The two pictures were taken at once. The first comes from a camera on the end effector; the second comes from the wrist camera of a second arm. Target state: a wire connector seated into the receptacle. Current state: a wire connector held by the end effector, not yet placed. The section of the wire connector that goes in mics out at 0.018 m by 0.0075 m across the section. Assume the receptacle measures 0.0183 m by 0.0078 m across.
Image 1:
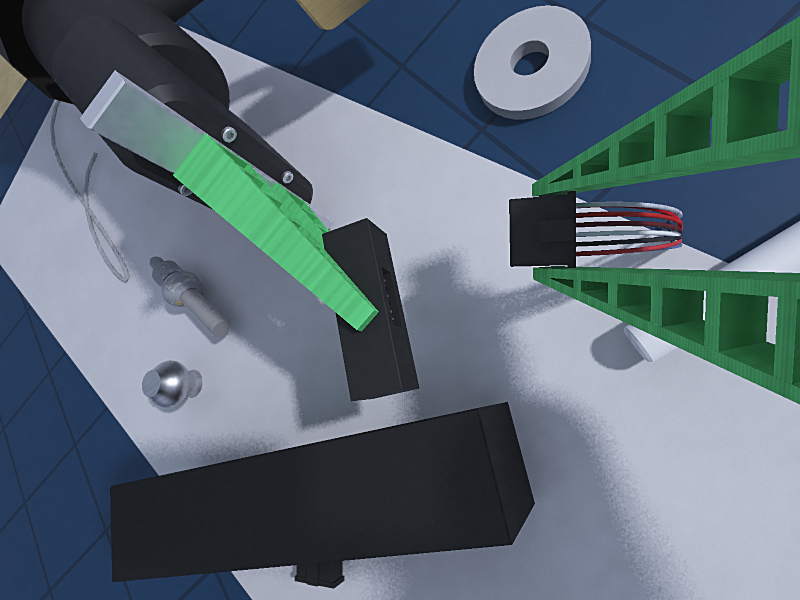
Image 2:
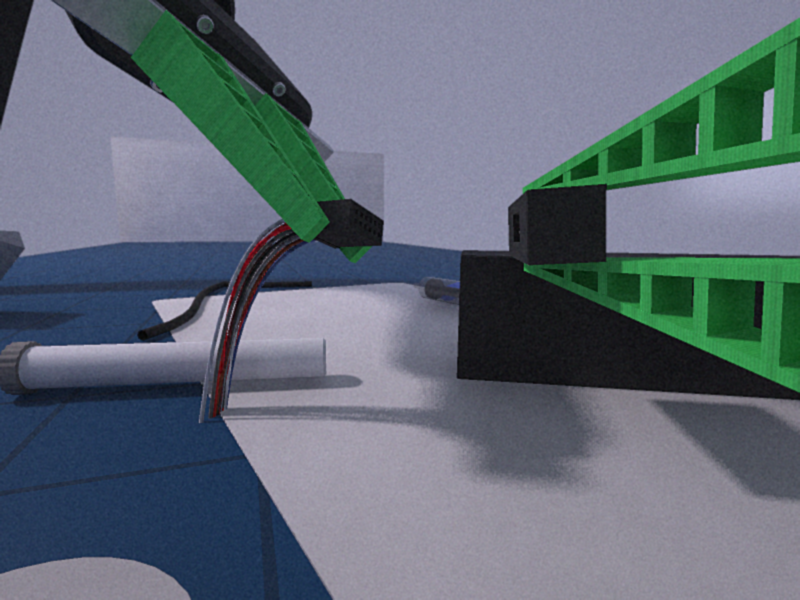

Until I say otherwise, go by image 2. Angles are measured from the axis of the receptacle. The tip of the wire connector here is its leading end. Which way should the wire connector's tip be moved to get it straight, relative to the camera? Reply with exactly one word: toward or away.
away
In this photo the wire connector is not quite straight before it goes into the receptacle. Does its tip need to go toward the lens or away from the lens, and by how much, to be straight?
Away from the lens, 16°
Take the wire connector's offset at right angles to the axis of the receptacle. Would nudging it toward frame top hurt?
Yes
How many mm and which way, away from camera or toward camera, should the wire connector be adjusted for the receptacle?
7 mm away from the camera.
